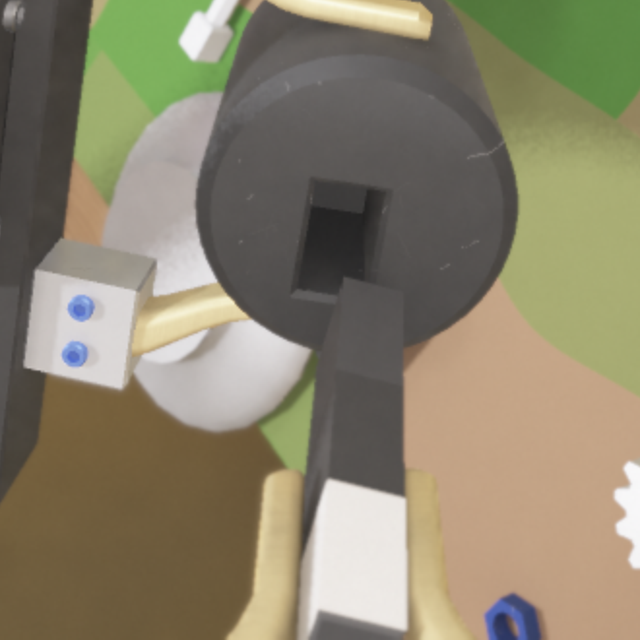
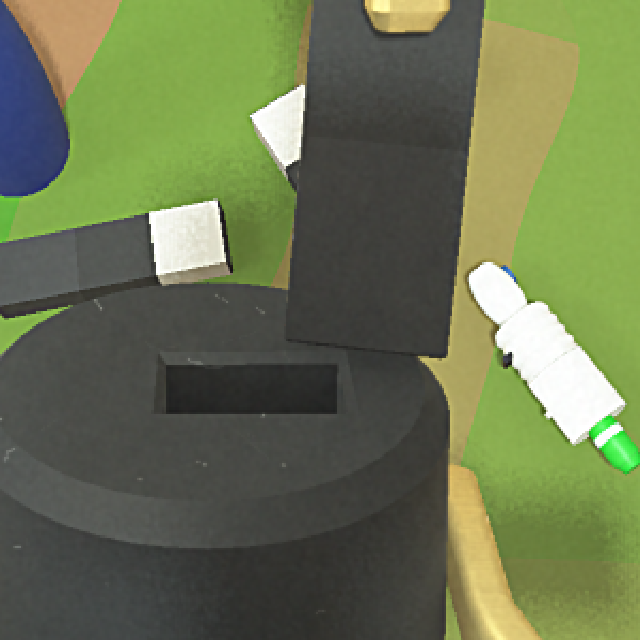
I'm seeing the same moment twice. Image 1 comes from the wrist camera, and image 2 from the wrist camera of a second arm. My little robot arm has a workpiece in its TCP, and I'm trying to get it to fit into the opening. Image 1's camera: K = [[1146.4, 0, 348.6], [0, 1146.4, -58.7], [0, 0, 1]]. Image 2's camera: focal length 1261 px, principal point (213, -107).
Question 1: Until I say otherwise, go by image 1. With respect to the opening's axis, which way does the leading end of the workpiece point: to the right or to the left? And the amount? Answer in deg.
2° right

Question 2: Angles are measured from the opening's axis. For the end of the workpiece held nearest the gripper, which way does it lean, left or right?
left

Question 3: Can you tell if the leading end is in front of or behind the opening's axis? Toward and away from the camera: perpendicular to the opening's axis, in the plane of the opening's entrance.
Behind

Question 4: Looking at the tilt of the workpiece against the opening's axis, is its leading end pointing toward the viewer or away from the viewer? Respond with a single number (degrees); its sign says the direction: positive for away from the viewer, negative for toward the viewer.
-4

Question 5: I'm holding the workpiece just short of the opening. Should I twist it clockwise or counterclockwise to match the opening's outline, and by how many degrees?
Counterclockwise, 5 degrees.

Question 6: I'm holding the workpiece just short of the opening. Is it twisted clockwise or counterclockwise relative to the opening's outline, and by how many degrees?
Clockwise, 5 degrees.

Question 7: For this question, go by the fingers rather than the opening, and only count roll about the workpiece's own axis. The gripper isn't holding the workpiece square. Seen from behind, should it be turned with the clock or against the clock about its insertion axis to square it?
It should be turned against the clock.

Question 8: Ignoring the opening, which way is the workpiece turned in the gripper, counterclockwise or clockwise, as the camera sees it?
It's turned clockwise in the gripper.
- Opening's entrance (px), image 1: (340, 243)
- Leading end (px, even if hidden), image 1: (359, 328)
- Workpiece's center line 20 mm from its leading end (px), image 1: (354, 427)
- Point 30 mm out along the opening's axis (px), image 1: (340, 368)
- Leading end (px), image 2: (363, 331)
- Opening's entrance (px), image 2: (253, 381)
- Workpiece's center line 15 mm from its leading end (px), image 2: (377, 183)
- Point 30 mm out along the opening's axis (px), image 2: (255, 66)
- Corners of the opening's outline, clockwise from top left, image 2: (166, 355), (337, 355), (348, 408), (162, 409)
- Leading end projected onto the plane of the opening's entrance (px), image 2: (363, 358)
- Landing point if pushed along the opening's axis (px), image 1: (358, 317)
